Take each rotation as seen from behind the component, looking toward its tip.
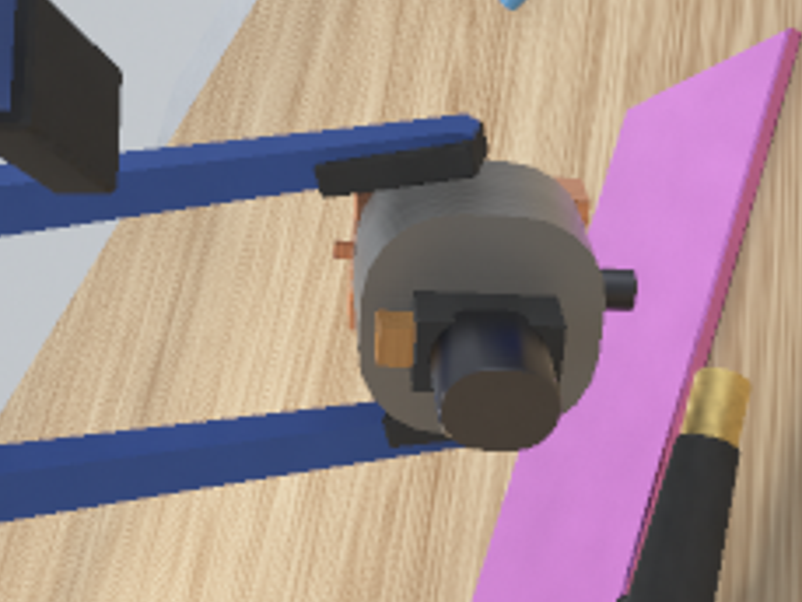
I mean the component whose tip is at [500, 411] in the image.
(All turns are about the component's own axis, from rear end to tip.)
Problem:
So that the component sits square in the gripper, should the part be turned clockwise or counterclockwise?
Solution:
Clockwise
